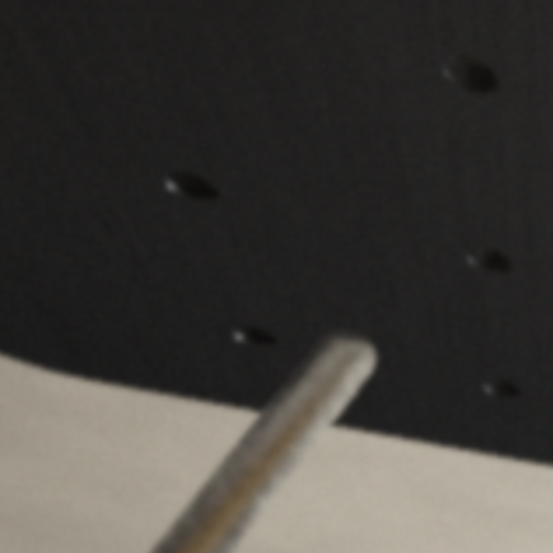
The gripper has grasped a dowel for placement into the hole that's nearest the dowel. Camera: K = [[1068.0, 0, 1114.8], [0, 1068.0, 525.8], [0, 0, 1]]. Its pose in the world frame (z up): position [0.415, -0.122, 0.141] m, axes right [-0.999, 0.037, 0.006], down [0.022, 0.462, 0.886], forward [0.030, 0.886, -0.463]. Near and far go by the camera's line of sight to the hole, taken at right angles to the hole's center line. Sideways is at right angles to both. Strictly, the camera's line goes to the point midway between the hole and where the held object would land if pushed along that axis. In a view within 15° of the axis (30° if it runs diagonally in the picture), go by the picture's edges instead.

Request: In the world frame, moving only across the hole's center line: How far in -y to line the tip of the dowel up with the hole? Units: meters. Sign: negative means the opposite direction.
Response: -0.0006
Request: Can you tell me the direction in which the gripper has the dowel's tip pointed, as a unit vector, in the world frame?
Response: [-0.27, 0.03, -0.96]
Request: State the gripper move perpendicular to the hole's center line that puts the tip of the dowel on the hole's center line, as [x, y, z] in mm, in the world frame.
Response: [-0.3, 0.6, 0.0]
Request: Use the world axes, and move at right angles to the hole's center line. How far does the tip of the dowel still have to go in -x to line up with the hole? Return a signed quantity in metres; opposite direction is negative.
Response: +0.0003
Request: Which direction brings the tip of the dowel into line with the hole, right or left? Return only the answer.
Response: Right
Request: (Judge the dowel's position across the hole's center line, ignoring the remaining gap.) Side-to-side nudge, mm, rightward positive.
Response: 0.6 mm
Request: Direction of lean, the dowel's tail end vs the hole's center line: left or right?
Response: Left
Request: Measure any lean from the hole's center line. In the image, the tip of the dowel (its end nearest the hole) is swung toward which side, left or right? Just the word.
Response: right
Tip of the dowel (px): [360, 337]
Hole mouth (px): [470, 75]
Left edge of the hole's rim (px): [445, 63]
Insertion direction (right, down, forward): [-0.01, -0.89, 0.46]
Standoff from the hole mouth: 0.0436 m
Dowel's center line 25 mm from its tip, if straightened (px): [281, 533]
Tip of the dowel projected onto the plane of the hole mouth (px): [466, 71]
